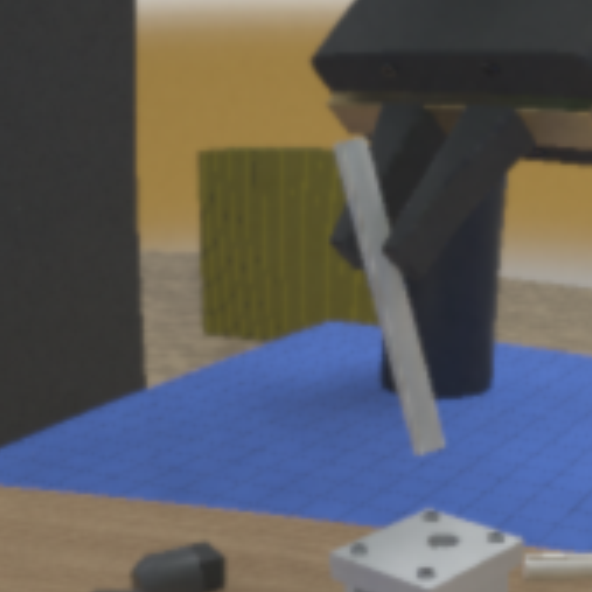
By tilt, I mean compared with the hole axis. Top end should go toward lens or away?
toward
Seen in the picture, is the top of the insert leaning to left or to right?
left
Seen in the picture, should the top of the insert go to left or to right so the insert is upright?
right
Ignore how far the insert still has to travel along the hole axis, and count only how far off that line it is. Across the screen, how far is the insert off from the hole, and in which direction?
4.1 mm to the left
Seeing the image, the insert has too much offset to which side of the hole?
The left
